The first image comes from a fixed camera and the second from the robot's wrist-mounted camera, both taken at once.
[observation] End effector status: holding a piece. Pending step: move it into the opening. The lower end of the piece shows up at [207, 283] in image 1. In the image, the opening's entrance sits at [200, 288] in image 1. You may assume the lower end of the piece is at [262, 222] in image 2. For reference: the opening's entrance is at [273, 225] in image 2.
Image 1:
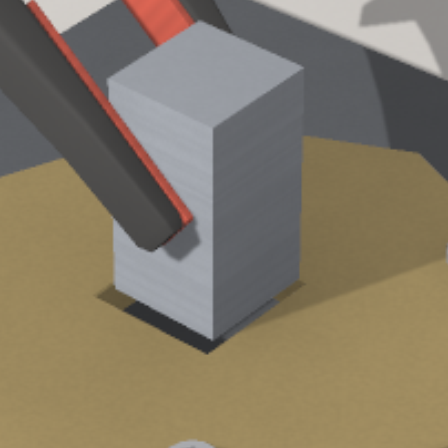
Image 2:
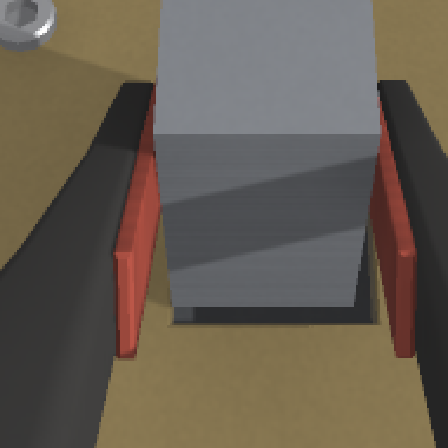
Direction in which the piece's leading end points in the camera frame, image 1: [0.08, 0.74, 0.67]
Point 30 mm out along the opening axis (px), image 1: [194, 76]
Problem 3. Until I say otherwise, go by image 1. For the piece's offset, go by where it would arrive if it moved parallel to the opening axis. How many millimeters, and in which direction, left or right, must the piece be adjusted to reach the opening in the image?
0.8 mm, left
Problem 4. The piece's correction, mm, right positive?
-0.8 mm
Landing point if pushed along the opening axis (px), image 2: [262, 223]
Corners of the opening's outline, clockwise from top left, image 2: [178, 137], [367, 137], [377, 323], [170, 323]
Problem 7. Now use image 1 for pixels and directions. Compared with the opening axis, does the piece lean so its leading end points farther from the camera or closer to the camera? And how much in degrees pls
1° farther
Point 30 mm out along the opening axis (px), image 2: [280, 51]
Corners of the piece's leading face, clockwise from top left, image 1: [114, 288], [201, 228], [299, 278], [213, 340]
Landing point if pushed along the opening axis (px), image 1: [207, 285]
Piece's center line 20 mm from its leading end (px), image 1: [206, 146]
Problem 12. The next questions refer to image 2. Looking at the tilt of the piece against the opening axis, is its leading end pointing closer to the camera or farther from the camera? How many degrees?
1° closer
